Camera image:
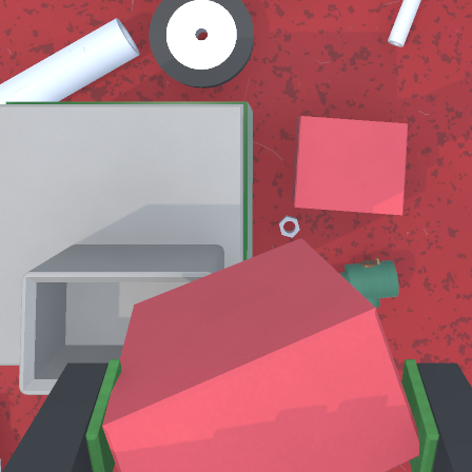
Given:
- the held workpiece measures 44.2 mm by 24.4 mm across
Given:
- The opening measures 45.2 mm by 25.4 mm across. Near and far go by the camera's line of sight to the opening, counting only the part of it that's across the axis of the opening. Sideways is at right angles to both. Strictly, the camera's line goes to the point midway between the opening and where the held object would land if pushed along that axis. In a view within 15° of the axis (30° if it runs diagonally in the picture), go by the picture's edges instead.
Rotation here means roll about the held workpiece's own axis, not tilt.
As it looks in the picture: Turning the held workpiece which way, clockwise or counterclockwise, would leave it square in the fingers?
Clockwise

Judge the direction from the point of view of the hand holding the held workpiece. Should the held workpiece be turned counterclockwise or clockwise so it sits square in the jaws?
Clockwise

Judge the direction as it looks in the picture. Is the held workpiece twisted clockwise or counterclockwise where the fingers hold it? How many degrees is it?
Counterclockwise, 19.3°

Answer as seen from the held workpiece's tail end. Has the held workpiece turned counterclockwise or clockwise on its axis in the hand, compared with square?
Counterclockwise
